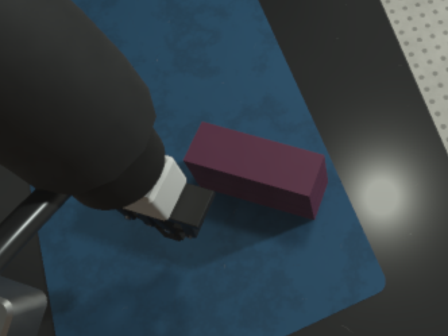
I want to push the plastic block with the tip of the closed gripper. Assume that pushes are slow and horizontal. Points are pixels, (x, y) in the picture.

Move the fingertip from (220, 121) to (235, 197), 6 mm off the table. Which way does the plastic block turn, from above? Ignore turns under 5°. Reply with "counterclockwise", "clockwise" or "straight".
counterclockwise
